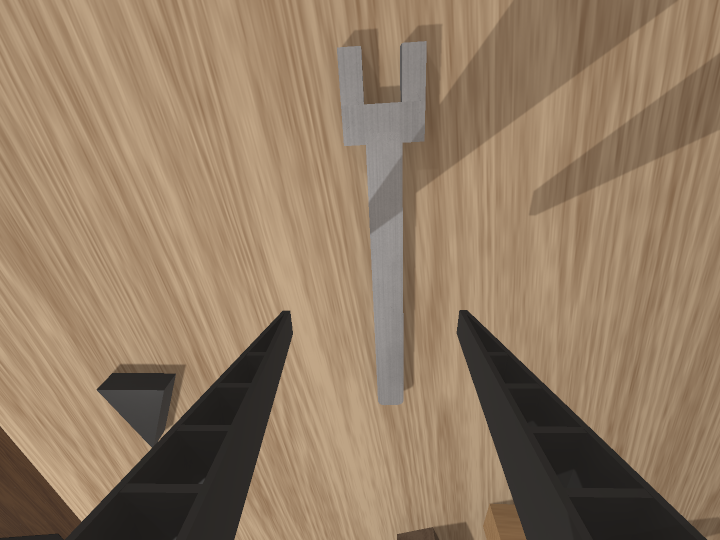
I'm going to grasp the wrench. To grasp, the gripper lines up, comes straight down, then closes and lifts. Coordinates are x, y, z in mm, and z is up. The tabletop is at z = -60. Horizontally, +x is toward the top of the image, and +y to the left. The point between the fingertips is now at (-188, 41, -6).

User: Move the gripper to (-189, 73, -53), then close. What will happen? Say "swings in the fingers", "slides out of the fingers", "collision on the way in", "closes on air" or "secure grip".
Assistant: collision on the way in
